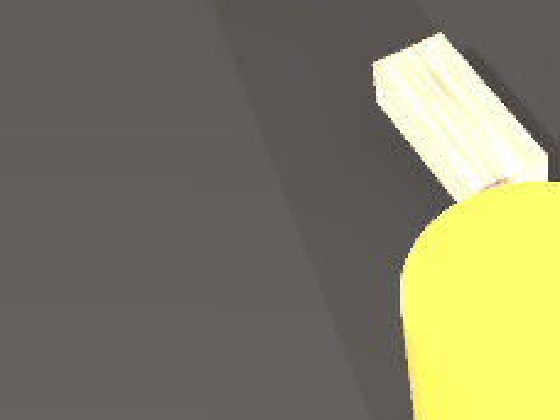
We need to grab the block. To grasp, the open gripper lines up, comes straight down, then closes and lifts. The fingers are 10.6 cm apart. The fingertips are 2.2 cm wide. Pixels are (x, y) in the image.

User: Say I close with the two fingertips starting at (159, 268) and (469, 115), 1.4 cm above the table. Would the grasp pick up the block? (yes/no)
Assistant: no
